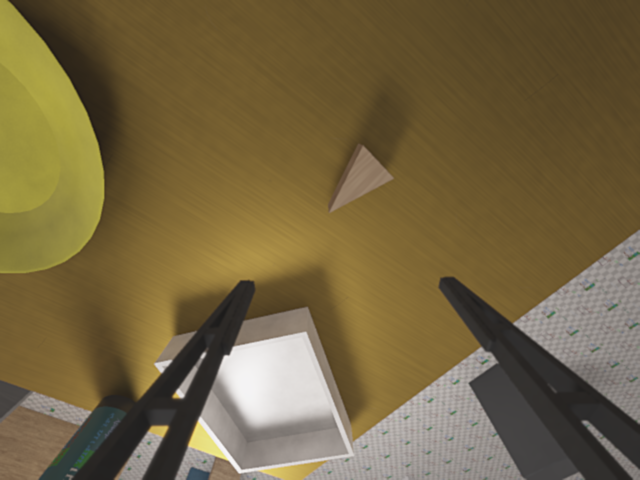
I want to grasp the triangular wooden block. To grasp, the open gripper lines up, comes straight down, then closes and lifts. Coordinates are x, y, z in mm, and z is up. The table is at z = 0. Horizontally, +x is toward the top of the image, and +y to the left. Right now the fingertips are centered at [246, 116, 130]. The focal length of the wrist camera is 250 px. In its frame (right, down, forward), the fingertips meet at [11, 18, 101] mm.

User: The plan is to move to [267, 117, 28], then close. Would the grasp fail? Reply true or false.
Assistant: true
